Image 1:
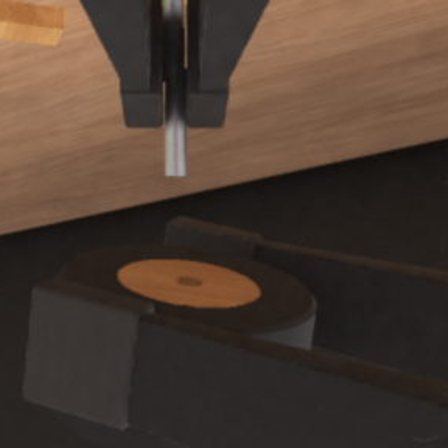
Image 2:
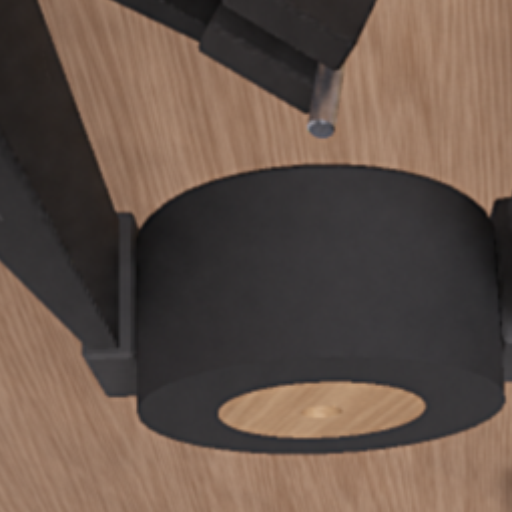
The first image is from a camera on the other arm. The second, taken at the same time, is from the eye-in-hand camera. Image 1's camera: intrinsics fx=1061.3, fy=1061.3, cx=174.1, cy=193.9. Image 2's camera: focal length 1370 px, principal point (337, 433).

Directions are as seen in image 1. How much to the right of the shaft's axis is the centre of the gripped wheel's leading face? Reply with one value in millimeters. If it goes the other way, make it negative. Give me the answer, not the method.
1.7
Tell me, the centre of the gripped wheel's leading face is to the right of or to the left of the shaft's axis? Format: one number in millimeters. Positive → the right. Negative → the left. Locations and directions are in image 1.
1.7
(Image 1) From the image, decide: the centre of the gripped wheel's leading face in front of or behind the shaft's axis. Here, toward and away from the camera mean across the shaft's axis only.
Behind
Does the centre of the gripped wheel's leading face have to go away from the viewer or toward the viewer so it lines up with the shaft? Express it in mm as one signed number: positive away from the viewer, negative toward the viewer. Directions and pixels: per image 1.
-0.9
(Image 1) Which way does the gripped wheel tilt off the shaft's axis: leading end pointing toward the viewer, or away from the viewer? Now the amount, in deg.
Toward, 13 degrees
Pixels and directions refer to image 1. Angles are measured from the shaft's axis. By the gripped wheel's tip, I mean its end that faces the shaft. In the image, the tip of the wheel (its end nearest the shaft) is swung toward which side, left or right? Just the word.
right
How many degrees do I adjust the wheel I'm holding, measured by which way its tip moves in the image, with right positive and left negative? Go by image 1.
-8°
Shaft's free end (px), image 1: (176, 177)
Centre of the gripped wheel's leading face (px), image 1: (188, 281)
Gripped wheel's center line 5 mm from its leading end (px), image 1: (185, 310)
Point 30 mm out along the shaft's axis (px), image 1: (180, 363)
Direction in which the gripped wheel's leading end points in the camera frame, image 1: [0.12, -0.97, -0.23]
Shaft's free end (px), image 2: (320, 130)
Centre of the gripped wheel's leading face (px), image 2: (315, 238)
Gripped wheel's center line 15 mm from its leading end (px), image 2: (319, 359)
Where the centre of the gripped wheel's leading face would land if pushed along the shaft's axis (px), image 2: (332, 125)
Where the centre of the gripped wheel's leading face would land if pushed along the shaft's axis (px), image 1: (186, 177)
